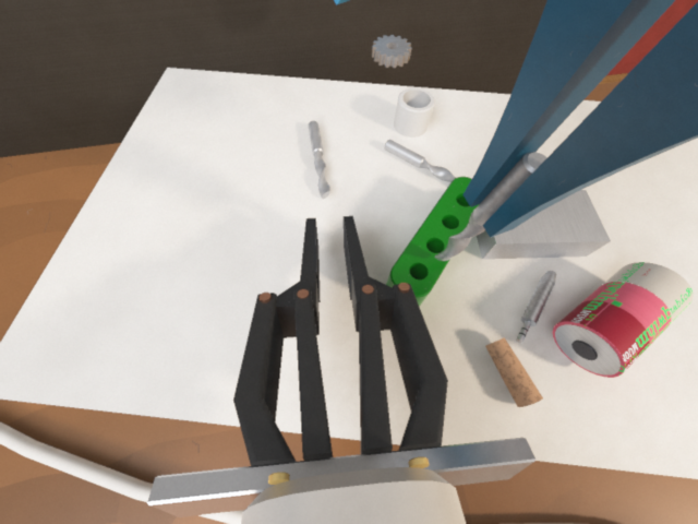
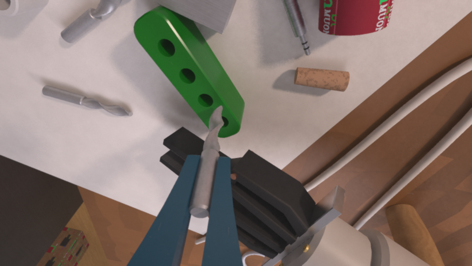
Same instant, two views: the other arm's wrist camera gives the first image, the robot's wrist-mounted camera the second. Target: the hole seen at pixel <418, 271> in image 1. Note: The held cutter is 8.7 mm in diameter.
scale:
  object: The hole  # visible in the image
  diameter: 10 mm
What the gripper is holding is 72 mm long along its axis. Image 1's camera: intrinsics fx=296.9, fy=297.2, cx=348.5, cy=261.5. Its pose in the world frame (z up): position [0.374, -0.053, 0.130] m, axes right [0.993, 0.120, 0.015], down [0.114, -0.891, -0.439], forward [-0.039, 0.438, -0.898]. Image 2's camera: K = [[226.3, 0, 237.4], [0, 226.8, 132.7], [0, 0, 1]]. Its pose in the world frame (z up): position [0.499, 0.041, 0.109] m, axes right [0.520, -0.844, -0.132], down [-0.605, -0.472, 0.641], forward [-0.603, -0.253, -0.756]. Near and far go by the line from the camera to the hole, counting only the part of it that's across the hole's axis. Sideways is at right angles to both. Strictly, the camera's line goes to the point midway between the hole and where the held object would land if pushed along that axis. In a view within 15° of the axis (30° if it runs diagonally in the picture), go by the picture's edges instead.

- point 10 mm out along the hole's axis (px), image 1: [423, 262]
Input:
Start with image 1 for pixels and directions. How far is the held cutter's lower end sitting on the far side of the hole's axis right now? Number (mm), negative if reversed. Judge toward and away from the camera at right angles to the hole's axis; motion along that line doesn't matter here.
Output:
11.0
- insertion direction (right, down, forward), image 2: [0.13, -0.64, 0.76]
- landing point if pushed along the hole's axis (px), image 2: [220, 106]
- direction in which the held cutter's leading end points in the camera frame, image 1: [-0.10, 0.37, 0.92]
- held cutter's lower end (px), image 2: [218, 110]
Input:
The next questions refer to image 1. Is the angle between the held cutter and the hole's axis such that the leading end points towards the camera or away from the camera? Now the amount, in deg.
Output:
away, 1°
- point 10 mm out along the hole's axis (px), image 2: [218, 131]
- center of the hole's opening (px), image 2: [221, 121]
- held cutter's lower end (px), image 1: [442, 257]
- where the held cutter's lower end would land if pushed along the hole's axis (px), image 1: [439, 262]
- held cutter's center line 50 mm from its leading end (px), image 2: [207, 169]
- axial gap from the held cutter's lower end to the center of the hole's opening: 5.7 mm
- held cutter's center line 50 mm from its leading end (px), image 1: [496, 203]
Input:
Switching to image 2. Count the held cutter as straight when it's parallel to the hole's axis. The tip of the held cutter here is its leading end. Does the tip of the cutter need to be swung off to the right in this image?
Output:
Yes.
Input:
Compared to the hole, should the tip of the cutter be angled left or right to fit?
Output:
Right.
